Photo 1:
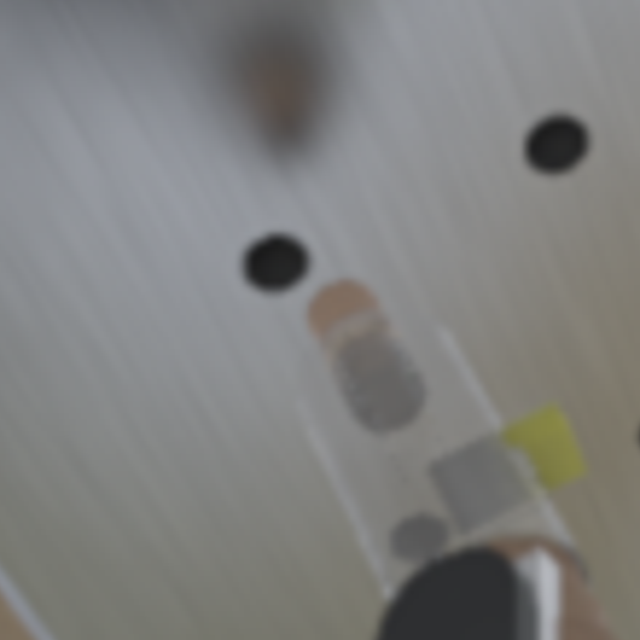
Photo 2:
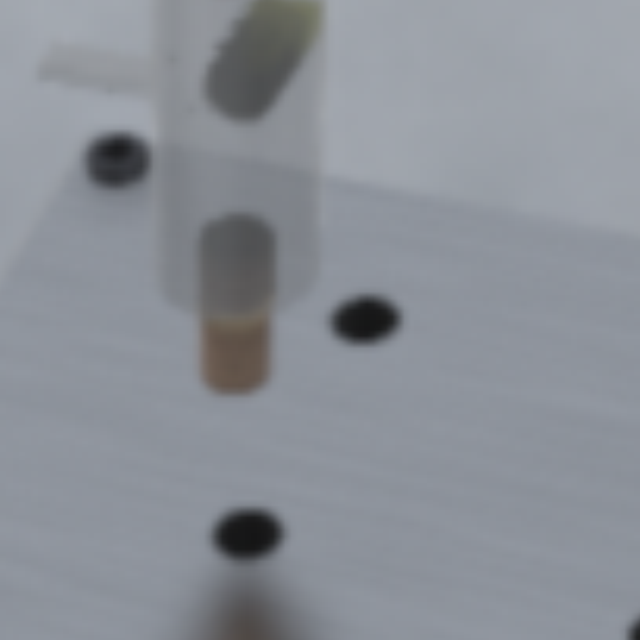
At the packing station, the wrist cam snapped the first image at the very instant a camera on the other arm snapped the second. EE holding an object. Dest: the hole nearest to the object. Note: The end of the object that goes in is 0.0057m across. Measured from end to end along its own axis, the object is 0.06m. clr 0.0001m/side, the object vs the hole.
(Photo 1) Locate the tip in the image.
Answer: [341, 310]
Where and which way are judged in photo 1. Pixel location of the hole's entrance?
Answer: [276, 263]
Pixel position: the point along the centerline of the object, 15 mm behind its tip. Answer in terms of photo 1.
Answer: [396, 413]
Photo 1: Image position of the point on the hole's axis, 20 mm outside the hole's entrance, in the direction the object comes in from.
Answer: [317, 404]
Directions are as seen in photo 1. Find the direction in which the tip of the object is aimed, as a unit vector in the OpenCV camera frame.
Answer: [-0.39, -0.58, 0.72]
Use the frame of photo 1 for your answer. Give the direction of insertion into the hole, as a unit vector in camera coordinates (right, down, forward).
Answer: [-0.30, -0.63, 0.72]
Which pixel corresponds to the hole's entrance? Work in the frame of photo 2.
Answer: [247, 534]
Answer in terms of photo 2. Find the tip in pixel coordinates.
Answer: [235, 373]
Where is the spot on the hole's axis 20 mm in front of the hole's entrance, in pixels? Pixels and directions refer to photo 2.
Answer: [242, 356]
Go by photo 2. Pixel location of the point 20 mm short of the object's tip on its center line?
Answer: [237, 163]
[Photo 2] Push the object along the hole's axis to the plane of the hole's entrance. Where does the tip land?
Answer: [239, 490]
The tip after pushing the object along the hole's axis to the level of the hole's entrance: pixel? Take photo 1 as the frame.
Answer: [312, 220]
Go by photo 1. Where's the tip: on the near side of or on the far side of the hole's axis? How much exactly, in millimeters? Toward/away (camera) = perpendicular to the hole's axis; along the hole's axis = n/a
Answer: 3.0 mm to the near side
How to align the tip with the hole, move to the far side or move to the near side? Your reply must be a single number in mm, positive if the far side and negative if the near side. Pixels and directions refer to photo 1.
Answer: 3.0
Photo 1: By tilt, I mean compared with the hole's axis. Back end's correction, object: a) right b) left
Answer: b
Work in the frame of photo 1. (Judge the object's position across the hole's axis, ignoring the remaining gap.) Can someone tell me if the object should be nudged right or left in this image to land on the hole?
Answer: It should be nudged left.
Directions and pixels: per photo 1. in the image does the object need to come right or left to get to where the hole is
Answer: left
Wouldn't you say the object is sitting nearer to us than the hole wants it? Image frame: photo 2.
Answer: No
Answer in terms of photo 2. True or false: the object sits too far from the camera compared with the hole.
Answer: True
